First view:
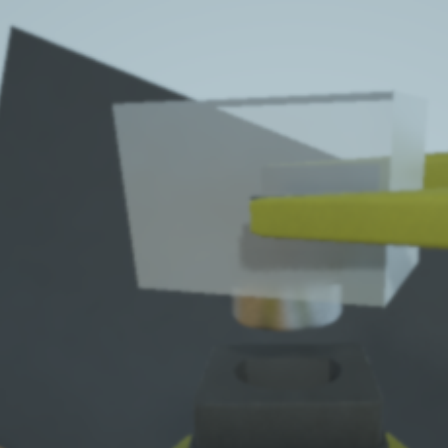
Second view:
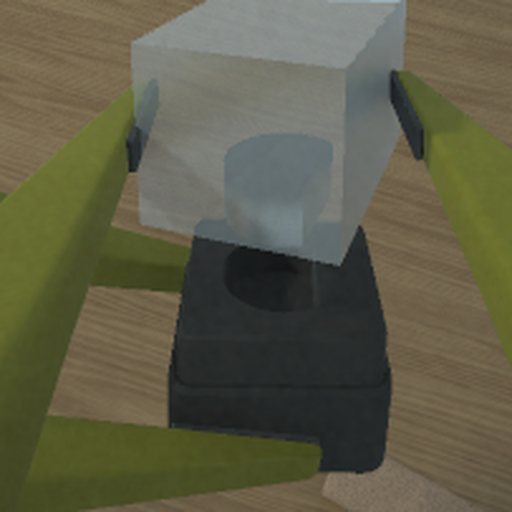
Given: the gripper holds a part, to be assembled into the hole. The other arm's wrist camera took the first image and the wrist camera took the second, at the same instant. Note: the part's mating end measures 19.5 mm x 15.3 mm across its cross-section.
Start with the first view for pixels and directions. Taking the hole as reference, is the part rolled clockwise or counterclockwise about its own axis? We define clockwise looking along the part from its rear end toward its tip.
clockwise
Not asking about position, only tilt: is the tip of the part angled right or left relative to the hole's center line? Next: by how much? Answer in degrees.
right, 1.1°
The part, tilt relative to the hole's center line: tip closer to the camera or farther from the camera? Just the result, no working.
farther
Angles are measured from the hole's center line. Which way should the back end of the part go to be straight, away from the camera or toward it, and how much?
Away from the camera, 2.4 degrees.
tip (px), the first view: [287, 313]
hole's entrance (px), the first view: [287, 369]
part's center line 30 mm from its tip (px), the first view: [281, 128]
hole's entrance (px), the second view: [281, 271]
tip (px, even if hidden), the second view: [285, 216]
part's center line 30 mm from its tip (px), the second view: [286, 38]
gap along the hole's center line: 10.5 mm
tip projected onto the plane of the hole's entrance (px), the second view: [281, 271]
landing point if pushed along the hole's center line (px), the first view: [288, 369]
